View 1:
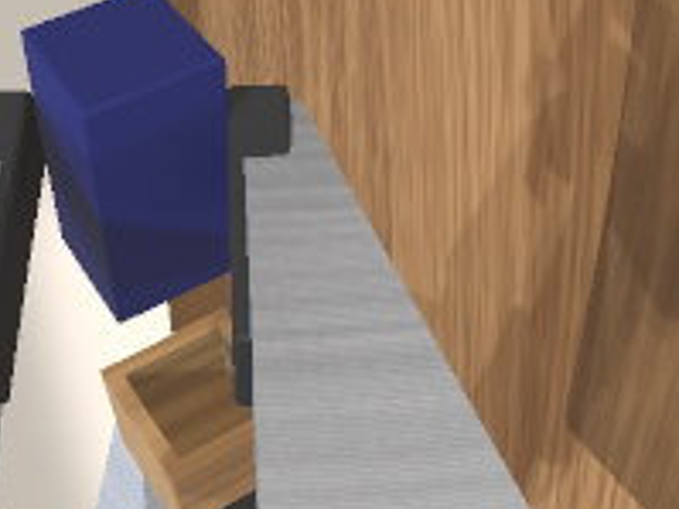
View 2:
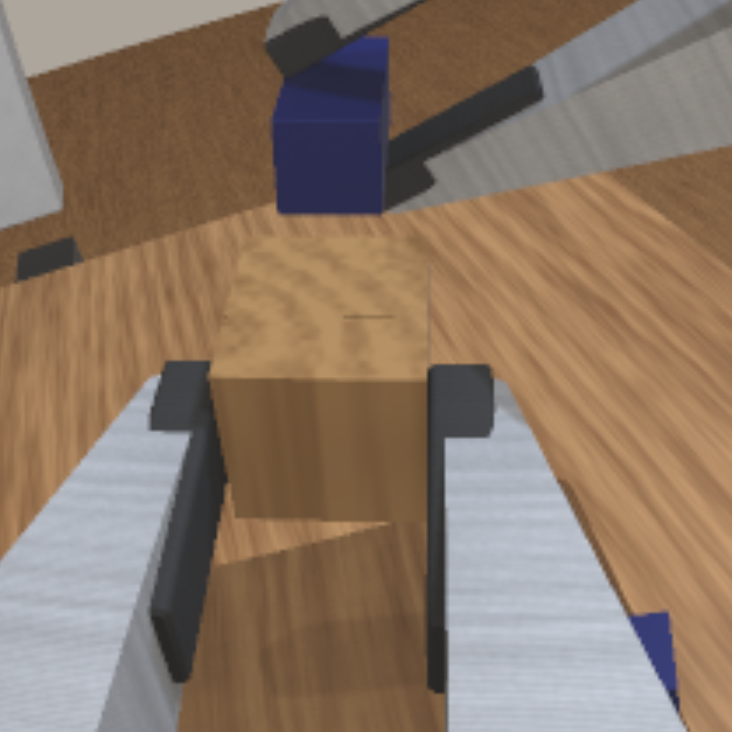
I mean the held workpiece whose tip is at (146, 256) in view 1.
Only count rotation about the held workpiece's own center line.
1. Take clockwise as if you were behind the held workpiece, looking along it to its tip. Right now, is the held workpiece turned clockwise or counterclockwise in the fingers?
Counterclockwise

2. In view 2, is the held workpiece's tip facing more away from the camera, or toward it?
Toward

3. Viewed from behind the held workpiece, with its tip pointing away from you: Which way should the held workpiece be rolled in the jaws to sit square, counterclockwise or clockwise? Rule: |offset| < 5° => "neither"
Clockwise
